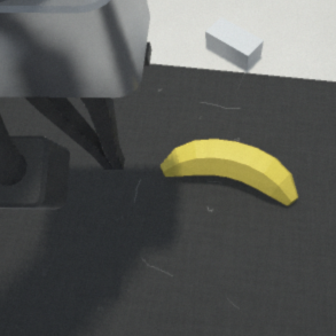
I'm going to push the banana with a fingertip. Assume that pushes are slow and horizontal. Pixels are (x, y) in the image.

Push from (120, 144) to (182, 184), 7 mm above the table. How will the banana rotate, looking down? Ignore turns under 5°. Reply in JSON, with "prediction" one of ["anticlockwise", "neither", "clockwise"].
{"prediction": "anticlockwise"}
